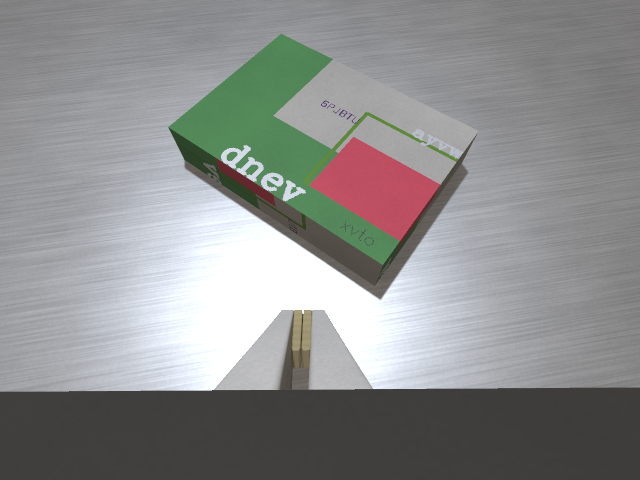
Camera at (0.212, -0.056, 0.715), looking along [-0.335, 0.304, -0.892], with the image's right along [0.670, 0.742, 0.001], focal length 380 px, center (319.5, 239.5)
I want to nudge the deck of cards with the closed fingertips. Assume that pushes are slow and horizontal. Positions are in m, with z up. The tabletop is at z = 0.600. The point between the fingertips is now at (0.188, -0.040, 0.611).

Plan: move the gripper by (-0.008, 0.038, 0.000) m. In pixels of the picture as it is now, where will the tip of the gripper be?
(378, 219)

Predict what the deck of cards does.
It slides, and turns counterclockwise by about 15° (seen from above).

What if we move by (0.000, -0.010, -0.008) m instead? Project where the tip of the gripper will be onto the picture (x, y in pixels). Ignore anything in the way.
(278, 347)

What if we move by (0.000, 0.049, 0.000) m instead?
(420, 215)
